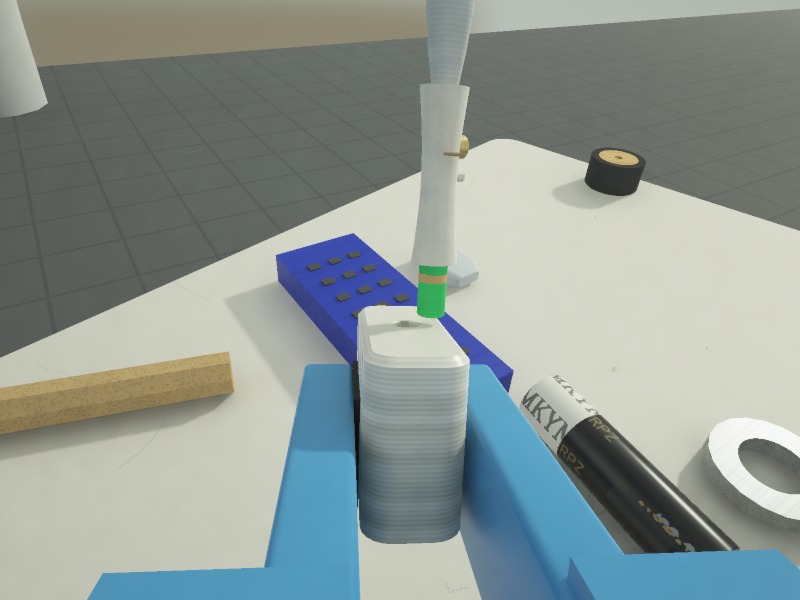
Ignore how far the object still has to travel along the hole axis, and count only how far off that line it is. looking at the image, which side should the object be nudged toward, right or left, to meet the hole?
left

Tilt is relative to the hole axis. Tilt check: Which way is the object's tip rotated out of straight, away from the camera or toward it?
The tip is rotated 6° away from the camera.

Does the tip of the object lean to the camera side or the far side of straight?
It leans to the far side, by 6°.
